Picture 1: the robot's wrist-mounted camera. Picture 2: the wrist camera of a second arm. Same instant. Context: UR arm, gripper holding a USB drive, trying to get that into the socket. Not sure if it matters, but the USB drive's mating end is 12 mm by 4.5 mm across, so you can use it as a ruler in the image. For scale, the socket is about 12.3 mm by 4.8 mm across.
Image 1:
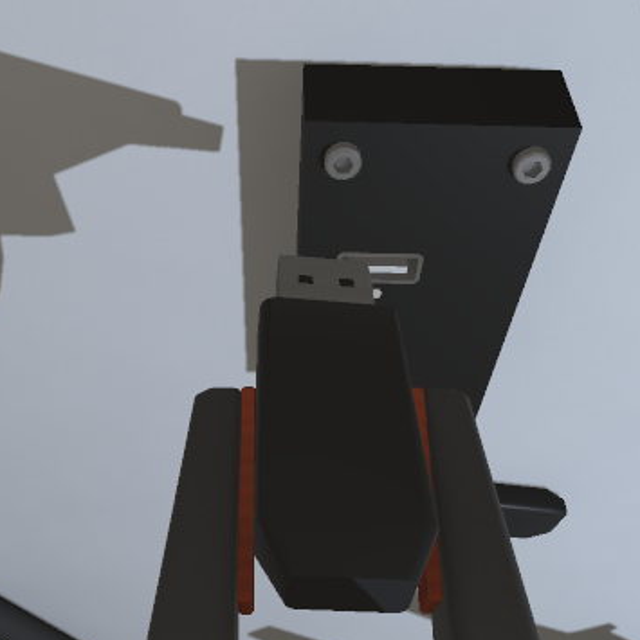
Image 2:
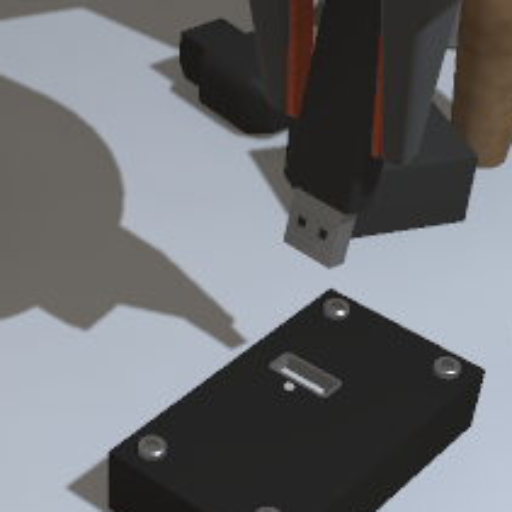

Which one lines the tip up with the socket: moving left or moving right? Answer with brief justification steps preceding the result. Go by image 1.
Tip at [321, 272], socket at [378, 268]
Gap along the axis ≈ 15.7 mm
Pushed straight in, it lands at [318, 197]
Its miss has a component of 54.5 px left
Scale that way ≈ 6.55 px/mm
Offset = 54.5 / 6.55 = 8.3 mm
Answer: right
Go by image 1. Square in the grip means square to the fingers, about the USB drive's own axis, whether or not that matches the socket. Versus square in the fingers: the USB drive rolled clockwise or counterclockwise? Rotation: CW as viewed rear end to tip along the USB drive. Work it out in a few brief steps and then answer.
Across its tip, its midline runs from [277, 268] to [365, 275]
Square in the fingers, that would run from [277, 271] to [366, 272]
So it's rolled about 5° clockwise
Answer: clockwise
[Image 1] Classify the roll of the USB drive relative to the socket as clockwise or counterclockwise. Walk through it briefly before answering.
Across its tip, its midline runs from [277, 268] to [365, 275]
Matched to the socket, that would run from [277, 271] to [366, 272]
So it's rolled about 5° clockwise
Answer: clockwise
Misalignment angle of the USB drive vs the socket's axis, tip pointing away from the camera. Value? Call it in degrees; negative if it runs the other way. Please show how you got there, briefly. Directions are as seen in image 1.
If it were straight, the USB drive would be seen about 42° from end-on
It's seen about 32° from end-on
Its rear end leans 42 - 32 = 10° towards the camera, so its tip points away from the camera
Answer: 10
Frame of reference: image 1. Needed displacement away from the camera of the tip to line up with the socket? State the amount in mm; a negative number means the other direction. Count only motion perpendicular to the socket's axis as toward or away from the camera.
14.6
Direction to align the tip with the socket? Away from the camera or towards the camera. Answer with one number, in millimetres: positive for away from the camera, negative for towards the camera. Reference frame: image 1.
14.6
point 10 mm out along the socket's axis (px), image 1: [383, 313]
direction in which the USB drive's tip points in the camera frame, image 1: [-0.03, -0.72, 0.70]
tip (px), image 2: [313, 252]
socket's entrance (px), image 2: [305, 374]
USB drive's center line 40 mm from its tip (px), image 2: [365, 41]
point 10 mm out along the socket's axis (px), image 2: [311, 332]
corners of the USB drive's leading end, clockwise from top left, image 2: [282, 241], [297, 236], [344, 264], [329, 269]
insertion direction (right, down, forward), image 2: [-0.06, 0.65, 0.76]
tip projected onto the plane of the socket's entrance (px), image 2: [304, 320]
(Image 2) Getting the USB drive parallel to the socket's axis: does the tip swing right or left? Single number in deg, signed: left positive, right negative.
-6
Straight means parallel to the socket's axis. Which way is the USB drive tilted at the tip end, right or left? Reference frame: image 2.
Left
